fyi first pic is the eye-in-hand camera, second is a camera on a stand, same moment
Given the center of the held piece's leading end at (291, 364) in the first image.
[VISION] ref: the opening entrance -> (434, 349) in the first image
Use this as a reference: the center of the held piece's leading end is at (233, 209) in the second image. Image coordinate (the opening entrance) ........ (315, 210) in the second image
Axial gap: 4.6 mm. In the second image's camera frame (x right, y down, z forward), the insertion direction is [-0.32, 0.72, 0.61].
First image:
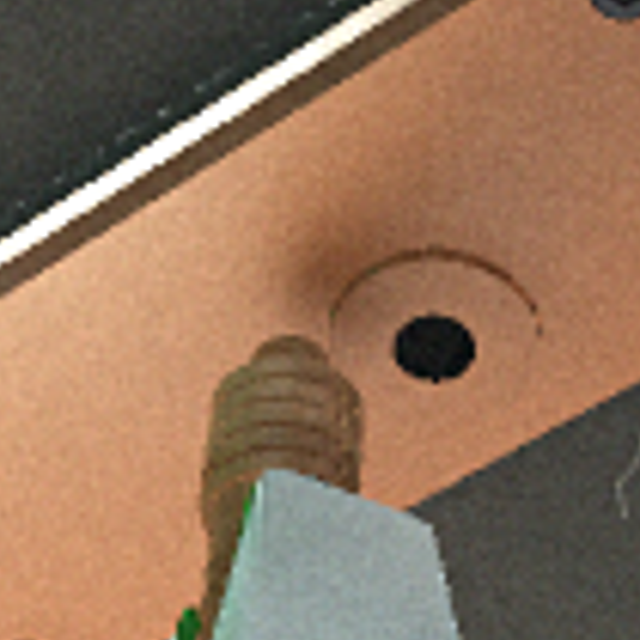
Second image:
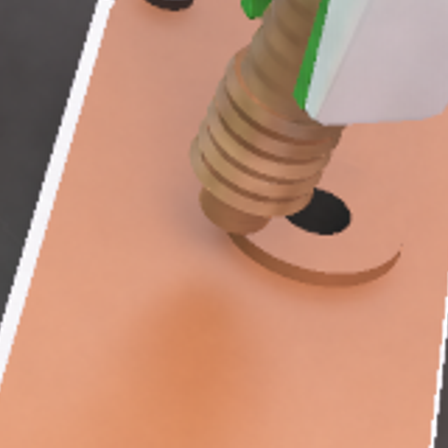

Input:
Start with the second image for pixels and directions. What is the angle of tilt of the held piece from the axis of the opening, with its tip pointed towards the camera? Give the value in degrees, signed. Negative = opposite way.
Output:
-2
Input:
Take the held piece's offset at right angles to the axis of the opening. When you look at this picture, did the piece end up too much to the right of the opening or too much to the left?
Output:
left
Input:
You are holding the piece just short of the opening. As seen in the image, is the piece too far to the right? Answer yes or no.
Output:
No
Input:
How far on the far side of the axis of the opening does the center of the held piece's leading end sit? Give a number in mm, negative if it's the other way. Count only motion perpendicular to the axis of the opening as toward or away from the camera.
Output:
-9.7
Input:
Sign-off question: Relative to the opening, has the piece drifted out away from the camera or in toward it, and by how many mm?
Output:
In toward the camera, 9.7 mm
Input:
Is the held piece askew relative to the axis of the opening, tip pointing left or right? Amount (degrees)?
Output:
7° left
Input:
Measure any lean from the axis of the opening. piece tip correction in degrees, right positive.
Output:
7
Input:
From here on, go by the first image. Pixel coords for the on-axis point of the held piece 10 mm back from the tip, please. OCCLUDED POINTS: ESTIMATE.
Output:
(284, 449)
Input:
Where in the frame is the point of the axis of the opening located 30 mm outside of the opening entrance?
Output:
(424, 587)
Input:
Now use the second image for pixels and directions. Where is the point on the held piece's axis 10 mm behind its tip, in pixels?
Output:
(266, 138)
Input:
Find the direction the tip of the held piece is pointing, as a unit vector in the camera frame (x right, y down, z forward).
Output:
[-0.42, 0.66, 0.62]
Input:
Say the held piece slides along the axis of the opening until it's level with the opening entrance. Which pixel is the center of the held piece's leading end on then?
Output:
(223, 243)
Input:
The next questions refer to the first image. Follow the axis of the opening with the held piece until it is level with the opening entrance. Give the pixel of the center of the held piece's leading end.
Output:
(296, 333)
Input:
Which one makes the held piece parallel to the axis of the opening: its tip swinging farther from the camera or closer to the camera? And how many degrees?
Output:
7° farther
